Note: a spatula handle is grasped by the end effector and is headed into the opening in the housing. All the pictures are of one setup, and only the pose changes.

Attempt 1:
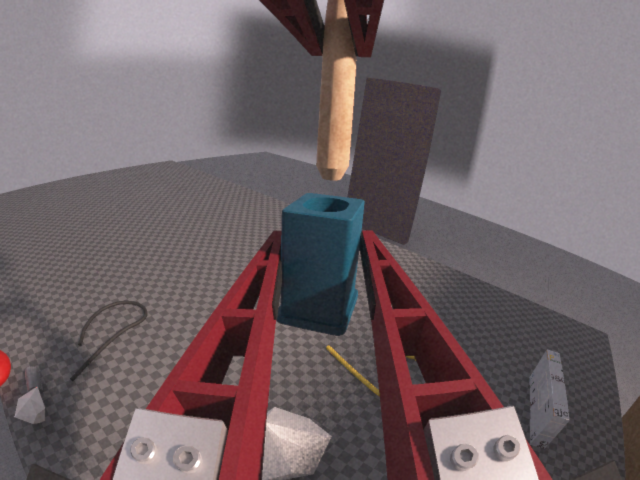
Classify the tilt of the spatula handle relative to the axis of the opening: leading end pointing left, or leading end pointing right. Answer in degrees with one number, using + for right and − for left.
0

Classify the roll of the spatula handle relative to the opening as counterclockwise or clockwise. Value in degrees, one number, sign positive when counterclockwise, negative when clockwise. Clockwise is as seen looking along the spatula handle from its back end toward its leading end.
0

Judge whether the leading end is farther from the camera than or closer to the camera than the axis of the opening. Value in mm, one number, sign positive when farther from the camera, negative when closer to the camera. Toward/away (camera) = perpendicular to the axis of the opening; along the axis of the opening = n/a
-1.3

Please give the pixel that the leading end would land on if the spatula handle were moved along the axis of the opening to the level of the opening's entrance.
[330, 205]

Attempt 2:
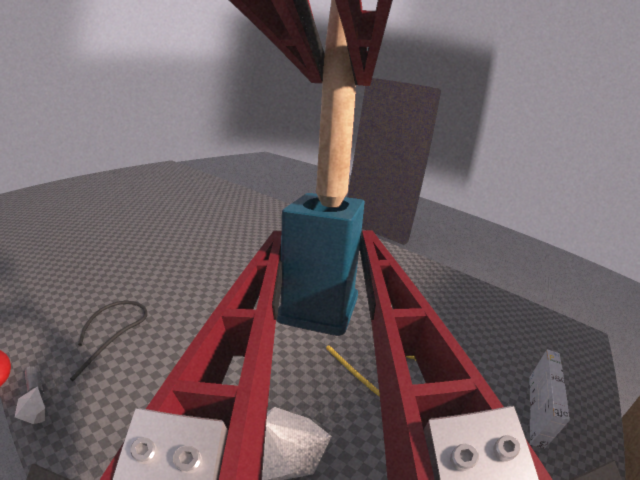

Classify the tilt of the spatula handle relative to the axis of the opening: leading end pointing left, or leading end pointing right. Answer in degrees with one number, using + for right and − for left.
0

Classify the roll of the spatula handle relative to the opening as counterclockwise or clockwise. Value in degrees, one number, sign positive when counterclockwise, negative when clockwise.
0

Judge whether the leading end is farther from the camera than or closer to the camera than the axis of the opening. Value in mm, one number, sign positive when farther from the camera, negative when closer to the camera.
0.2

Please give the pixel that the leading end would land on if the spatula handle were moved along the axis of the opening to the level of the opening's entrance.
[331, 204]

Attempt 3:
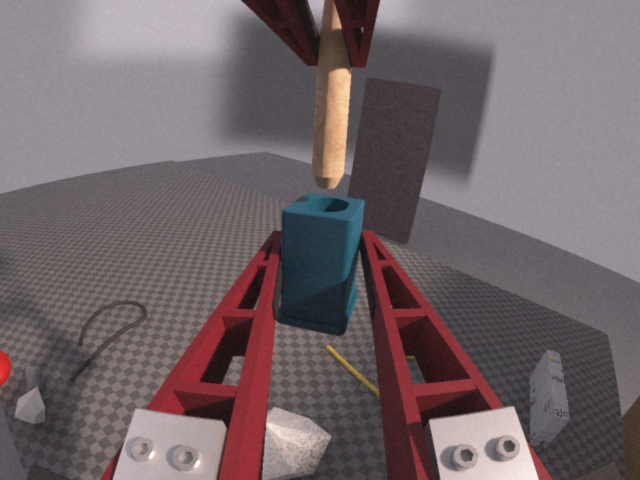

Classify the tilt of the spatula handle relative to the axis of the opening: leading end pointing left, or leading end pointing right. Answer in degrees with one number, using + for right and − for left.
0

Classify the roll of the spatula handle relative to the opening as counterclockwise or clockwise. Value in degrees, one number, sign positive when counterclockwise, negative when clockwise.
0

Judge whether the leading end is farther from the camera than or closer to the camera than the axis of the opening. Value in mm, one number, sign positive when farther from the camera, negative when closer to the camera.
0.5

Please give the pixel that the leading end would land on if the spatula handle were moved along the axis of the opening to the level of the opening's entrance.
[325, 203]

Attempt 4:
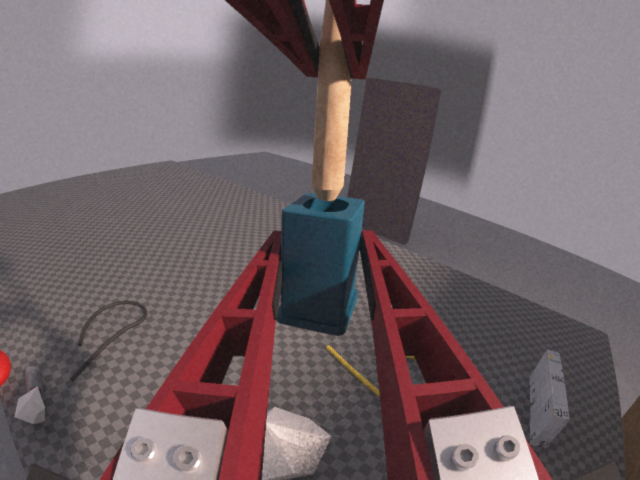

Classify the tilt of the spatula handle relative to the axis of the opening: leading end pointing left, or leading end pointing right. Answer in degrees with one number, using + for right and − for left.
0

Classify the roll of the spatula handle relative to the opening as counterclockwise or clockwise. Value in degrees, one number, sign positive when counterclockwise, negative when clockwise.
0

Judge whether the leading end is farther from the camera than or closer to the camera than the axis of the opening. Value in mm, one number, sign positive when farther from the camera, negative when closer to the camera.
0.0

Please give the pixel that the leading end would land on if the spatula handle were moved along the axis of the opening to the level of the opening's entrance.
[326, 204]

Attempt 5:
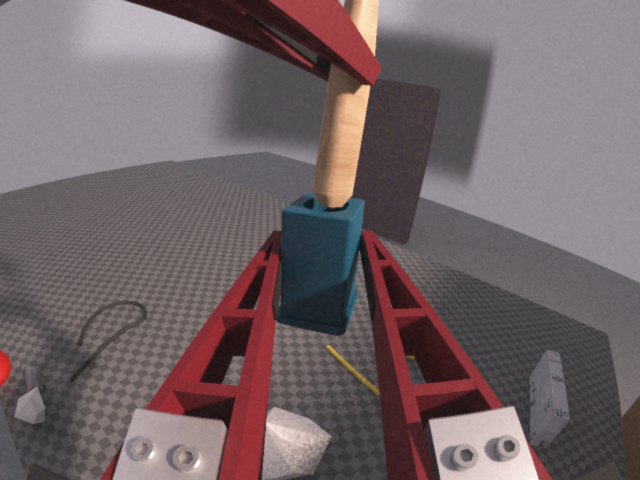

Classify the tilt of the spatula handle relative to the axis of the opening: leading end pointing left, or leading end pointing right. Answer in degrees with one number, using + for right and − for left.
-5

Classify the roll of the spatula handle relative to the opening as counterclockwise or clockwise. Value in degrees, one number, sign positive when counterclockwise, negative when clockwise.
-40

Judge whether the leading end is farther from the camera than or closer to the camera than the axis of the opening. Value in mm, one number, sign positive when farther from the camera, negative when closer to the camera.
-2.3

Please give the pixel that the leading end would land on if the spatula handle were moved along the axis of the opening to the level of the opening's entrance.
[330, 206]

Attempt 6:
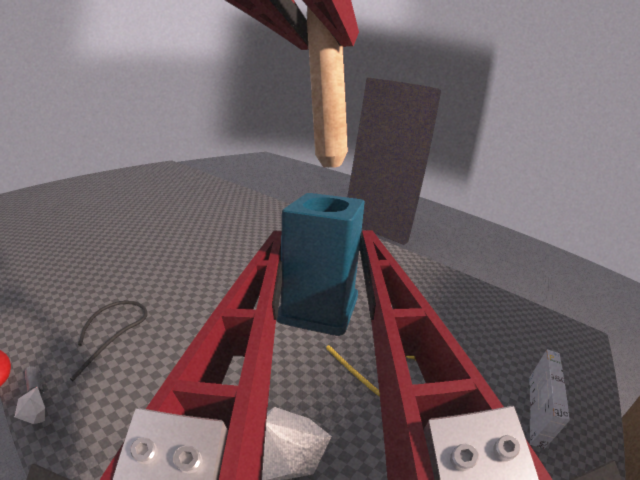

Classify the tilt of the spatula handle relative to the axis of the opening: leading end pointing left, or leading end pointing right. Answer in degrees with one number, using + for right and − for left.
7

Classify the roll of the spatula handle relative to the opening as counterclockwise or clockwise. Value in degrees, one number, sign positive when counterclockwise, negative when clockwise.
-3

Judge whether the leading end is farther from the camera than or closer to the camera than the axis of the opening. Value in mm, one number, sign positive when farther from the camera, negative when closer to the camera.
4.1

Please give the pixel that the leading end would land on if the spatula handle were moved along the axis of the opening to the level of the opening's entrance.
[329, 201]

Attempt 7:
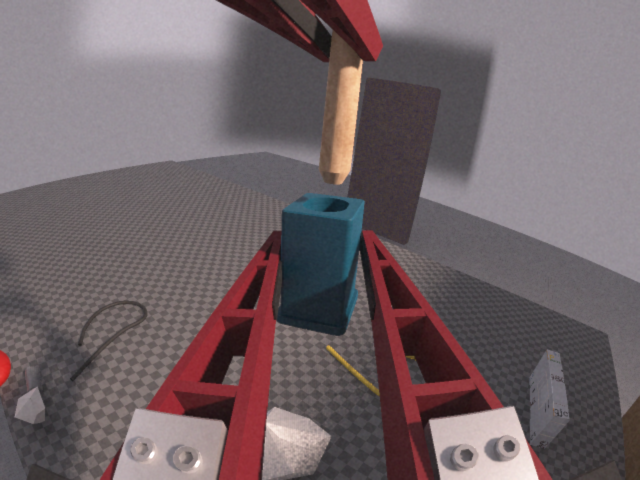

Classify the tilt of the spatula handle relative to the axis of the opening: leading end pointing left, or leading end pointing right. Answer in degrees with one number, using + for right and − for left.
-2

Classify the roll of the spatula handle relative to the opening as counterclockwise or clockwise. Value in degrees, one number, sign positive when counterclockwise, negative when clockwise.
1

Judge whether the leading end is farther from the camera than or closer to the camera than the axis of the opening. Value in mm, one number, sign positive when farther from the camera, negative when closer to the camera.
-0.3

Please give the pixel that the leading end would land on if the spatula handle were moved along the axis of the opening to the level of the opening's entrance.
[331, 204]

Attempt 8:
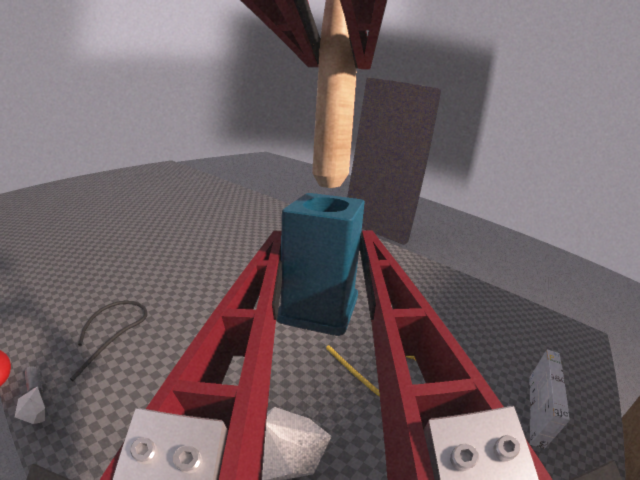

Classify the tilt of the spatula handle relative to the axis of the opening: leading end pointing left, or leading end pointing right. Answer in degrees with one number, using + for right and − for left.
0

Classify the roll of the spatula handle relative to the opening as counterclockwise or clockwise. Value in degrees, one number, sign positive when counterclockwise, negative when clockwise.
-23

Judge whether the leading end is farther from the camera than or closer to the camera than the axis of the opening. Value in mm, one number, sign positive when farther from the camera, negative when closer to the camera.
2.5

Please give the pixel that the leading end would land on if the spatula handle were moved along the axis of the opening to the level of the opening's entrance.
[328, 202]
